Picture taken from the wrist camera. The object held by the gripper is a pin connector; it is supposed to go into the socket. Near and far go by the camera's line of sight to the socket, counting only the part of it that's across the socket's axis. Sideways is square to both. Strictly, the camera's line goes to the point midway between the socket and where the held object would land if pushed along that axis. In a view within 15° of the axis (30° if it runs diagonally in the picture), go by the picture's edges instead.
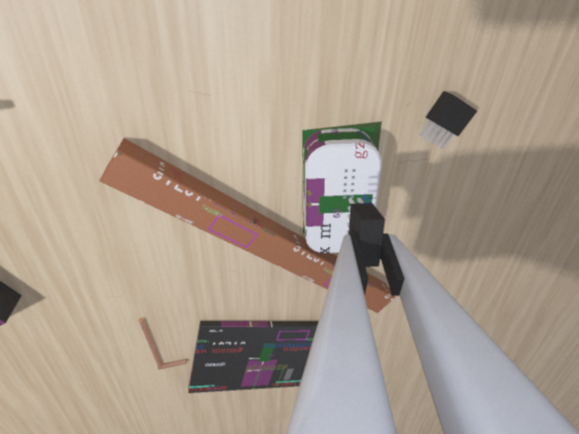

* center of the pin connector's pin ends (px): (353, 215)
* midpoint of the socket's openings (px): (349, 184)
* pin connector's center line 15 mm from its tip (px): (363, 232)
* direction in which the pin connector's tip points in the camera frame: [-0.08, -0.42, 0.90]
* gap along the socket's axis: 25.8 mm
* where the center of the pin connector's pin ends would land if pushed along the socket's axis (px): (342, 184)
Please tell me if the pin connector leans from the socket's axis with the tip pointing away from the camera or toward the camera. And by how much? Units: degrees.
7° away
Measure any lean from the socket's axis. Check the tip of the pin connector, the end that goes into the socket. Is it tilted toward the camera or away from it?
Away from it
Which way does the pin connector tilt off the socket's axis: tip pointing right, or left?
left
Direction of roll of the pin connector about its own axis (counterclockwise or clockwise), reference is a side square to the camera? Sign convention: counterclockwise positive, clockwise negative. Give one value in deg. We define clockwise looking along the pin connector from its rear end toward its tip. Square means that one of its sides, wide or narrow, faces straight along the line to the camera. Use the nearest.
-32
